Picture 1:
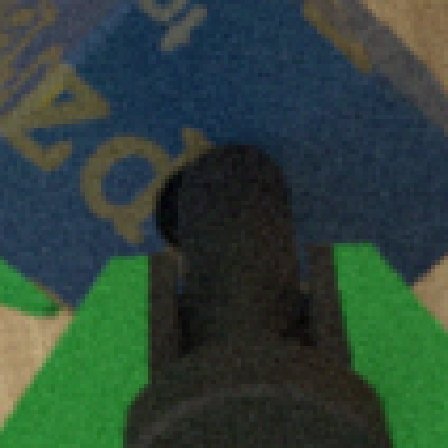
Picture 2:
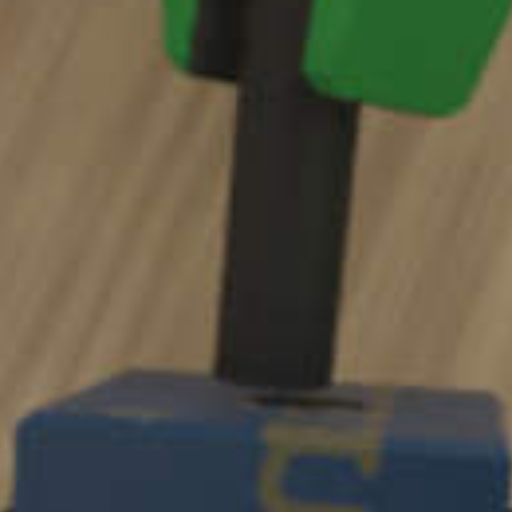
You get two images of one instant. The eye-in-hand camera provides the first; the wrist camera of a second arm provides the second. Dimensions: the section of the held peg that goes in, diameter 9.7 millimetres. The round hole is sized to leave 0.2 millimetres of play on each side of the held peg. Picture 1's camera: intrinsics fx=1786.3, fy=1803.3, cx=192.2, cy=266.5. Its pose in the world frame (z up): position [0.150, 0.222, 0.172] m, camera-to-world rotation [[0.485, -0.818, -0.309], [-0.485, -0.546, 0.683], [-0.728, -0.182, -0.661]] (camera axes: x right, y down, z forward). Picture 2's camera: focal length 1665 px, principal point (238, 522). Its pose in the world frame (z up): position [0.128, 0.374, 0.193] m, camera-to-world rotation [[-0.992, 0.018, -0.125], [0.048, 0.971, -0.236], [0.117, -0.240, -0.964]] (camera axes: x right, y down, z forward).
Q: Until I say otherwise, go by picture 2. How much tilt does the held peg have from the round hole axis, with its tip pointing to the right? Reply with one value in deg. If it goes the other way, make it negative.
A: -2
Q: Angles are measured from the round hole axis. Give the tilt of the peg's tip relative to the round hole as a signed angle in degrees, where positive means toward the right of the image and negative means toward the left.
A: -2°
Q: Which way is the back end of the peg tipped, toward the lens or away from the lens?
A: Toward the lens
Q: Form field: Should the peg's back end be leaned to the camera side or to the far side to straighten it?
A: The back end should be leaned 6° to the far side.
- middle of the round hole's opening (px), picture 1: (209, 209)
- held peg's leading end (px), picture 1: (233, 194)
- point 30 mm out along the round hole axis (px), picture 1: (258, 384)
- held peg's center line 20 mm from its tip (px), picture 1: (242, 298)
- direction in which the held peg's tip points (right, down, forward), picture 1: [-0.01, -0.44, 0.90]
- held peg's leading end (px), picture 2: (272, 378)
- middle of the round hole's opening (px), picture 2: (306, 402)
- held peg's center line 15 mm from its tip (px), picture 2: (290, 191)
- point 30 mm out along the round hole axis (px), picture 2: (329, 18)
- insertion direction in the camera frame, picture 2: [-0.05, 0.98, 0.18]
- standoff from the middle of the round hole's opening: 1.8 mm
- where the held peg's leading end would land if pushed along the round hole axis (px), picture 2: (271, 400)
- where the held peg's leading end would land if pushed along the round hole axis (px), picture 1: (230, 186)
